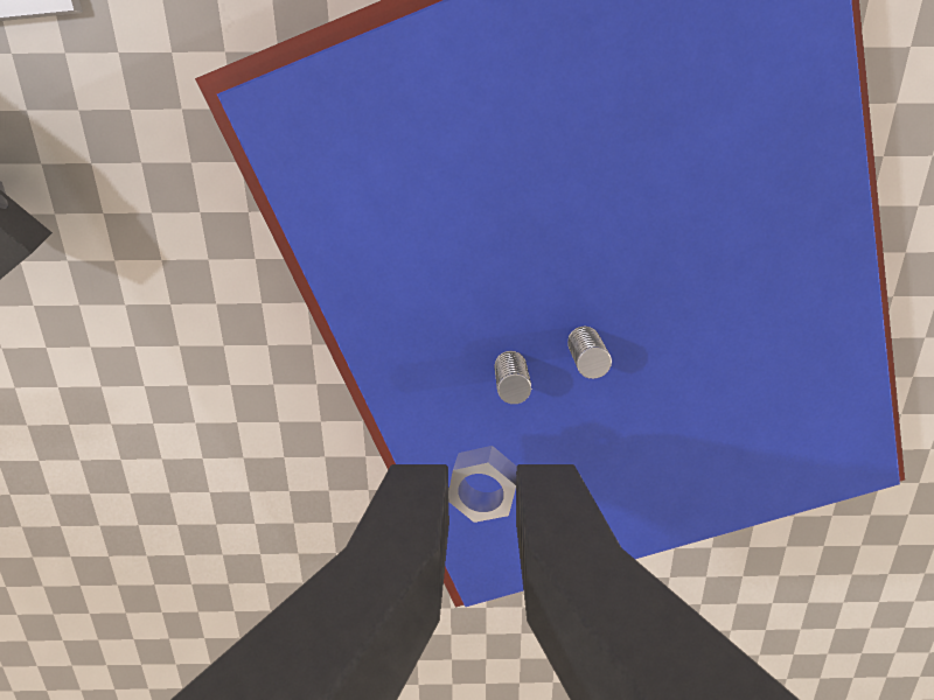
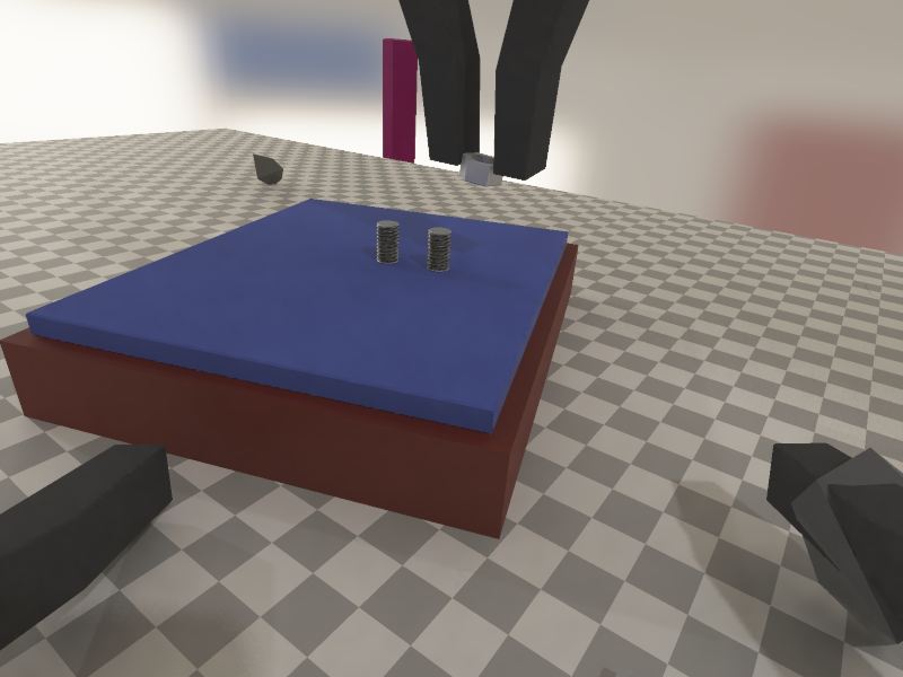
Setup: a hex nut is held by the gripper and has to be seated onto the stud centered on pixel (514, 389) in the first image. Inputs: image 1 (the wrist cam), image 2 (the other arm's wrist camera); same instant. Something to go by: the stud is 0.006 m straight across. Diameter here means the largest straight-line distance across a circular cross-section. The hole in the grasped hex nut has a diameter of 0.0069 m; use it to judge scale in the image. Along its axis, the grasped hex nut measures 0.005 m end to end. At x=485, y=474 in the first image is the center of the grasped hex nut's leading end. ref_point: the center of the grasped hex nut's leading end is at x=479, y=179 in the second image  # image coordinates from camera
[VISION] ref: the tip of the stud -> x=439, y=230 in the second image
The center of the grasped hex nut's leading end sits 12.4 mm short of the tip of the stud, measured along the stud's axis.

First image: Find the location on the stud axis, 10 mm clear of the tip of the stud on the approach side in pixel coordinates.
x=520, y=419
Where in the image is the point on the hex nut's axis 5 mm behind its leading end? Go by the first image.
x=481, y=492
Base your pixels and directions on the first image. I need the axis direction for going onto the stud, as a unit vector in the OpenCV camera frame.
[-0.01, -0.39, 0.92]
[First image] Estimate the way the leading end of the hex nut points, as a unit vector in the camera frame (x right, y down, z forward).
[0.16, -0.38, 0.91]
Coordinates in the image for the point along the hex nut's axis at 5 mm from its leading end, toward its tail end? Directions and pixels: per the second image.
x=484, y=159
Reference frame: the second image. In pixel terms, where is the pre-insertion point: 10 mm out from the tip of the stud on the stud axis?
x=441, y=190
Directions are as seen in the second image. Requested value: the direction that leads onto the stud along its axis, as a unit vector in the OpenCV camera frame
[-0.05, 0.89, 0.44]
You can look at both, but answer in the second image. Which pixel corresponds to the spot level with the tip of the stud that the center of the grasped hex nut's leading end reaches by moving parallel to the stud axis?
x=476, y=228
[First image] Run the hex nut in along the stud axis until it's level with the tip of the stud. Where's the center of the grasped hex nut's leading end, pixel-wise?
x=482, y=433
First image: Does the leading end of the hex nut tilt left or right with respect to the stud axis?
Right
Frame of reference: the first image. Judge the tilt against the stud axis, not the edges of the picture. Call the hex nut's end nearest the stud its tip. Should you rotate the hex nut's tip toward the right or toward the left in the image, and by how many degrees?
Toward the left, 9.6°
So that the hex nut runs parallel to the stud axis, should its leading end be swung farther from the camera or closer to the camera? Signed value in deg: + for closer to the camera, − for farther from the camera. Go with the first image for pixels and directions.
1.8
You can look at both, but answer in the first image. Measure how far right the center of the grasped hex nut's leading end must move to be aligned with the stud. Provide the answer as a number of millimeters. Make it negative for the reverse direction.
6.4
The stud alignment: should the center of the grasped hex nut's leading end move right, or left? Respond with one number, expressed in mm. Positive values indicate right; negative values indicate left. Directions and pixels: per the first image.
6.4
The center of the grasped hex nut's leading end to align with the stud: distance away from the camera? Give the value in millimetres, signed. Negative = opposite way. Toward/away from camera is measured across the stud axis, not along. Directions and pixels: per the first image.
-7.7
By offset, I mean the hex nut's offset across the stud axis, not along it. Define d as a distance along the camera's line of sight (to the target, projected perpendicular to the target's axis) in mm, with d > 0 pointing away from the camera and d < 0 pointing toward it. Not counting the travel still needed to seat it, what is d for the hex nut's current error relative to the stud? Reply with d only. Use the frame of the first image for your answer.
7.7
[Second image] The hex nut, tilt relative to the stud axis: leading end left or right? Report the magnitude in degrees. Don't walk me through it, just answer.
7.6° left
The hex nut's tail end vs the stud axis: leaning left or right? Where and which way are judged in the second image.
Right
